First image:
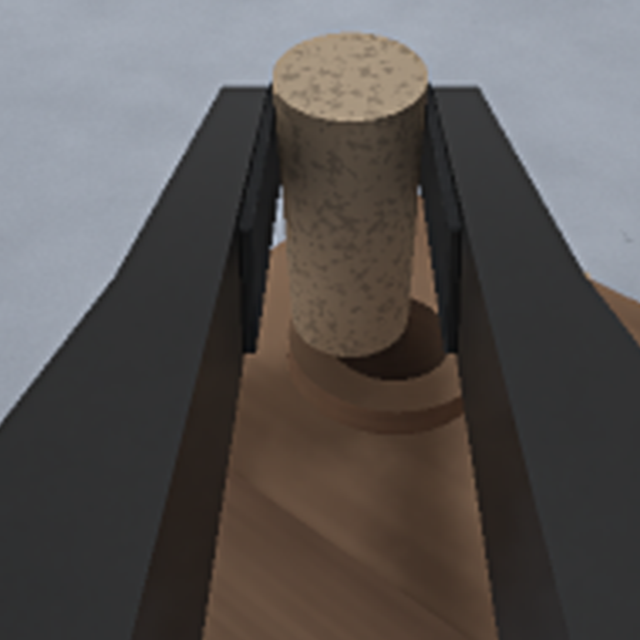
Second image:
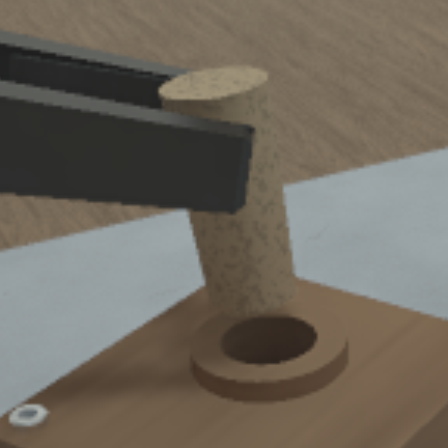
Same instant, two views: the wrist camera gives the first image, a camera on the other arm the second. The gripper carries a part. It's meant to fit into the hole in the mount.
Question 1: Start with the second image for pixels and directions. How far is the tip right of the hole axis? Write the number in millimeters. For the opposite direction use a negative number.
-1.7
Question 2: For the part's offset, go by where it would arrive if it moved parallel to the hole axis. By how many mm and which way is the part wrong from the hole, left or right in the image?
1.7 mm left
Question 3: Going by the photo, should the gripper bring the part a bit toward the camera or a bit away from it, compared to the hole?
A bit toward the camera, 5.5 mm.
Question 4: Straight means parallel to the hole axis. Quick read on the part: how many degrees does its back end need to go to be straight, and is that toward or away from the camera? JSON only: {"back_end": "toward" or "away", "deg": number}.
{"back_end": "toward", "deg": 4}
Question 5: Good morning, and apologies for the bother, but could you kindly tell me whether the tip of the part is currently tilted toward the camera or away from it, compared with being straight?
Toward
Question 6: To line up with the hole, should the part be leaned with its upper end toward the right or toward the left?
Its upper end should be leaned toward the right.
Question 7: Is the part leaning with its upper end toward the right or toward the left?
Its upper end is leaning toward the left.
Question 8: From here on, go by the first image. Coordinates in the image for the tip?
[350, 312]
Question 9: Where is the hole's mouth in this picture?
[389, 335]
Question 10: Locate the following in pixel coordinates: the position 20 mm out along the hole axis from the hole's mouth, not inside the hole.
[401, 213]
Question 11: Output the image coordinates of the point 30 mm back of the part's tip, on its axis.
[350, 123]
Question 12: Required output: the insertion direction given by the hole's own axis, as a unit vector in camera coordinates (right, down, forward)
[-0.06, 0.85, 0.53]
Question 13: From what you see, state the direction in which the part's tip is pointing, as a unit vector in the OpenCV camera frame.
[0.00, 0.81, 0.59]
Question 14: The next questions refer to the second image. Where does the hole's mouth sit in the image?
[268, 339]
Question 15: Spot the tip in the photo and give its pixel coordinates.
[253, 295]
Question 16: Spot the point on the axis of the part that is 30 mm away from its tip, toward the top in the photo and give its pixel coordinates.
[221, 124]
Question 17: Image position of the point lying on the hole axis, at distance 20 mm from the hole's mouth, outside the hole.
[257, 231]
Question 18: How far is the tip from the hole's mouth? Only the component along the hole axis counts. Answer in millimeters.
5.6 mm
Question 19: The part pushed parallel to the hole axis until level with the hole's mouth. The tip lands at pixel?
[256, 324]
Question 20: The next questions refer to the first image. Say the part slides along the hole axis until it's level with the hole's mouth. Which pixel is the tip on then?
[347, 344]
